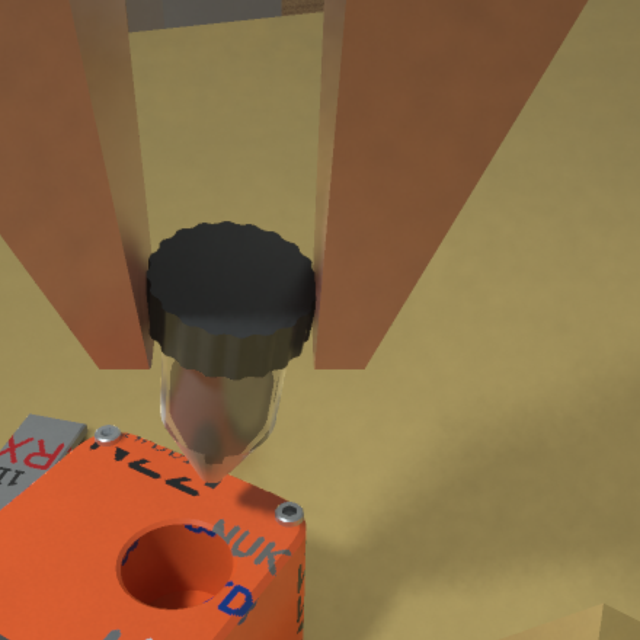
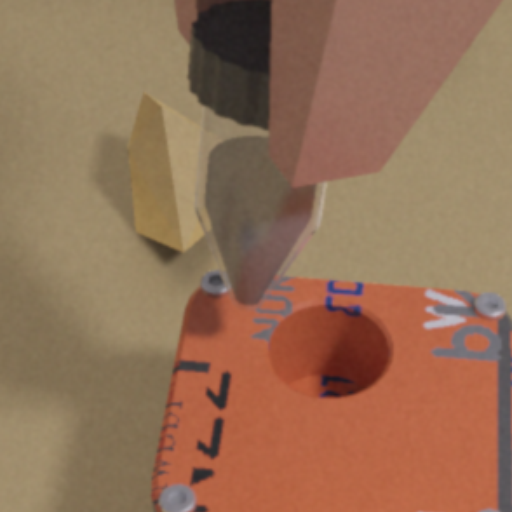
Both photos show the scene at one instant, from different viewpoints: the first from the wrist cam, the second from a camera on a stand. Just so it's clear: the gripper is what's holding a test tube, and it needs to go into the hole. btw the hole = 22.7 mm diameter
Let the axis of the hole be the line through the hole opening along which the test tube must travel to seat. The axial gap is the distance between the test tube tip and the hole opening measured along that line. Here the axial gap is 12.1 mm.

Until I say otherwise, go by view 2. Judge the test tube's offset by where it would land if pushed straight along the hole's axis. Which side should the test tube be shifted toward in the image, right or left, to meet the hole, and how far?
Right, 15.0 mm

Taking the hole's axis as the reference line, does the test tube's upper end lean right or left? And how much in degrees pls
Right, 6°

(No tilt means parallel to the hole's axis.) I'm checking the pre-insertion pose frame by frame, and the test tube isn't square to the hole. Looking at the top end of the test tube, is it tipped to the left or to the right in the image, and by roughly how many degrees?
To the right, about 6°

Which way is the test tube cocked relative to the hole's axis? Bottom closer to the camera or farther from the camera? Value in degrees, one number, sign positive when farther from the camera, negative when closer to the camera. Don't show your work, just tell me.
-12

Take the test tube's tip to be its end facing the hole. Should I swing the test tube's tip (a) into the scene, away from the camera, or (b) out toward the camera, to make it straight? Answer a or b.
a
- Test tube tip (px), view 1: [211, 472]
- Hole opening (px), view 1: [176, 561]
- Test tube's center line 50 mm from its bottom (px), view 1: [233, 281]
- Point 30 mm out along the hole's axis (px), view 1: [162, 448]
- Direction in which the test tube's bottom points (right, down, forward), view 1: [-0.12, 0.60, 0.79]
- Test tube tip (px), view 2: [247, 301]
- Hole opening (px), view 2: [328, 347]
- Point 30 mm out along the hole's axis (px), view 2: [334, 233]
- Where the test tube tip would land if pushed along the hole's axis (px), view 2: [248, 345]
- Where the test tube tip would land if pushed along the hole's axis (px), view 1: [215, 514]

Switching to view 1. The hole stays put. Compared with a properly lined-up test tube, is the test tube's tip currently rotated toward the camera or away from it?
The tip is rotated 12° away from the camera.

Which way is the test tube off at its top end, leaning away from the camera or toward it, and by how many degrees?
Toward the camera, 12°
